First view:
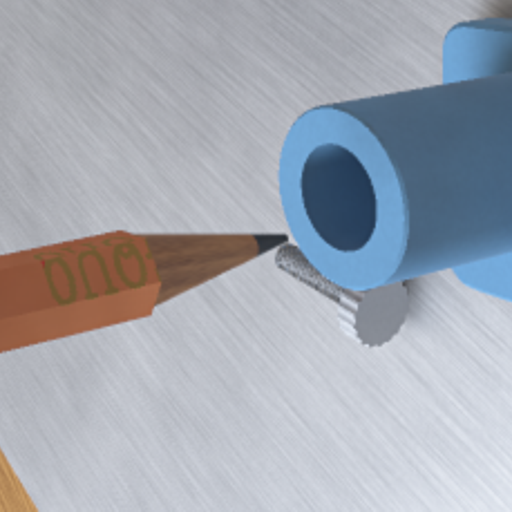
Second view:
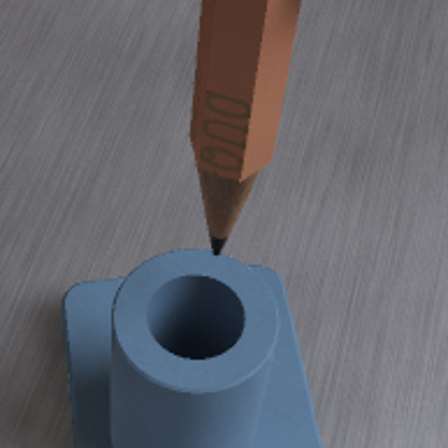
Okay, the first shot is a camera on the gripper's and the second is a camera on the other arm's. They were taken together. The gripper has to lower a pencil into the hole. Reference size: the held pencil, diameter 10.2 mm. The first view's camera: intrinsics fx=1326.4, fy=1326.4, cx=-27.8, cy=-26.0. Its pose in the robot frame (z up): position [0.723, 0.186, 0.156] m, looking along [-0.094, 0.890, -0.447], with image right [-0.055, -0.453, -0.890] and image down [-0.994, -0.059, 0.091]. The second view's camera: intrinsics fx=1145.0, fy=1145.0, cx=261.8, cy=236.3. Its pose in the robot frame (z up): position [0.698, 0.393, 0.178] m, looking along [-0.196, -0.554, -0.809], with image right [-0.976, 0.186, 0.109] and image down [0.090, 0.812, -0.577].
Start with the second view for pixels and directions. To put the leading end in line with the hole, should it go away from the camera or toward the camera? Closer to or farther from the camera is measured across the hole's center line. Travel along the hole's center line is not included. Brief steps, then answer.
The second view: leading end at [216, 252], hole at [196, 316]
The first view: leading end at [285, 237], hole at [337, 197]
Let g be the gap along the axis, d the offset away from the second view's camera, and s the offset to the right in the second view
s ≈ 1.6 mm
In the second view it looks 8.7 mm out along the axis: 0.52 g + 0.85 d - 0.01 s = 8.7
In the first view it looks 7.2 mm out along the axis: 0.77 g - 0.53 d + 0.37 s = 7.2
Solving: g = 11.0 mm, d = 3.5 mm
Final answer: toward
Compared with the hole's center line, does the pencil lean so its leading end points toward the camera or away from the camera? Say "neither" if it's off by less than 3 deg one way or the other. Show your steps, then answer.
Leading end at [216, 252]
30 mm back along its center line: [237, 100]
If it were straight, that would be at [237, 100]
The difference has a component of 0.0 px toward the camera
At about 6.65 px/mm, that's 0.0 / 6.65 = 0.0 mm
Its tail end leans asin(0.0 / 30) = 0° that way
Final answer: neither
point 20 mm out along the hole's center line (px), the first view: [209, 225]
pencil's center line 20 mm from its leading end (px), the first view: [148, 269]
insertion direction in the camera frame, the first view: [0.89, -0.09, 0.45]
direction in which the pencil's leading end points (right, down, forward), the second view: [-0.11, 0.58, 0.81]
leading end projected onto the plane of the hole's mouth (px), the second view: [210, 296]
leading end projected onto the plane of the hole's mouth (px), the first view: [354, 222]
